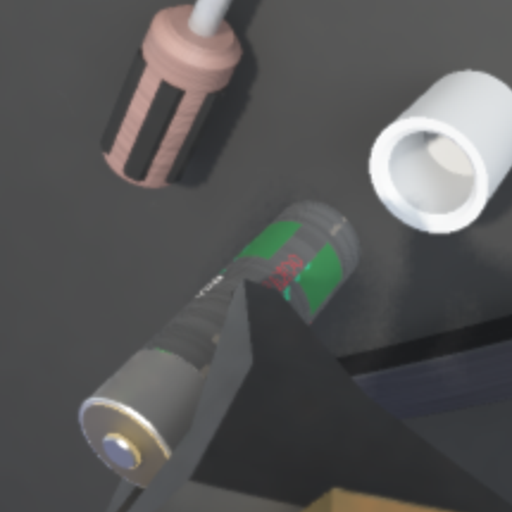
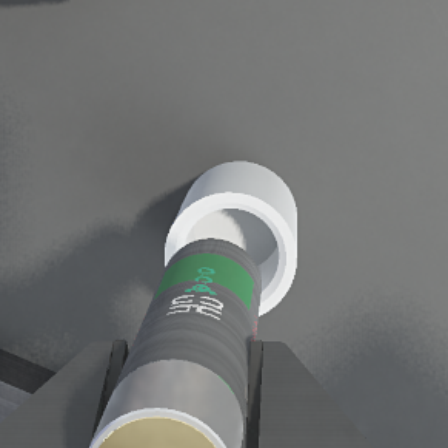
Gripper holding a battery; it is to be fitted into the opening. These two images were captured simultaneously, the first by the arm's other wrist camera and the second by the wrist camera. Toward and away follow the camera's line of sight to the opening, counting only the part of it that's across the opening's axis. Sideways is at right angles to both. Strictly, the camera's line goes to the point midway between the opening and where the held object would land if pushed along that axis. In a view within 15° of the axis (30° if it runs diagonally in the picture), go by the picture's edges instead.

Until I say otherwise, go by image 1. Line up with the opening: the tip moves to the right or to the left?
right
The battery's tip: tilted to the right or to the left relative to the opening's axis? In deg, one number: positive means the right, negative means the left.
-2
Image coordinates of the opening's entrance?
(427, 176)
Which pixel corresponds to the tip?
(319, 239)
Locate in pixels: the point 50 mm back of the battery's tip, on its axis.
(125, 447)
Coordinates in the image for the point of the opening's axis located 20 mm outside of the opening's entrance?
(382, 227)
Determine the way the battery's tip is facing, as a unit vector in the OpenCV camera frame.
[0.46, -0.36, 0.81]
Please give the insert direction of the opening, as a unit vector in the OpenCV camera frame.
[0.48, -0.33, 0.81]
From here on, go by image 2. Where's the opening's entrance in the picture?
(230, 257)
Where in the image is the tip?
(212, 285)
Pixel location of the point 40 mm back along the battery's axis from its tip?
(173, 428)
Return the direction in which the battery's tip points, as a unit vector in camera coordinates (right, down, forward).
[0.03, -0.14, 0.99]
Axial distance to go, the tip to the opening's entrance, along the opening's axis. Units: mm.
32.4 mm
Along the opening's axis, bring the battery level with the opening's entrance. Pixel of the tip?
(228, 224)
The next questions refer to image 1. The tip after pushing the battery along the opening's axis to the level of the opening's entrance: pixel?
(402, 156)
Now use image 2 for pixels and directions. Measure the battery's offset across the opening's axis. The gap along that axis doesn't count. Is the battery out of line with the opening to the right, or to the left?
left
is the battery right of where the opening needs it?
no
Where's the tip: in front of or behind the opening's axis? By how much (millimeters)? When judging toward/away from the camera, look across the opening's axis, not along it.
in front, 5.8 mm
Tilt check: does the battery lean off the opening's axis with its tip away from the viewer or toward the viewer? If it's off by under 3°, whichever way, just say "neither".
neither
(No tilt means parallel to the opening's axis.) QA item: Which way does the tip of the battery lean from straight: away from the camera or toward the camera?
The tip leans 2° toward the camera.
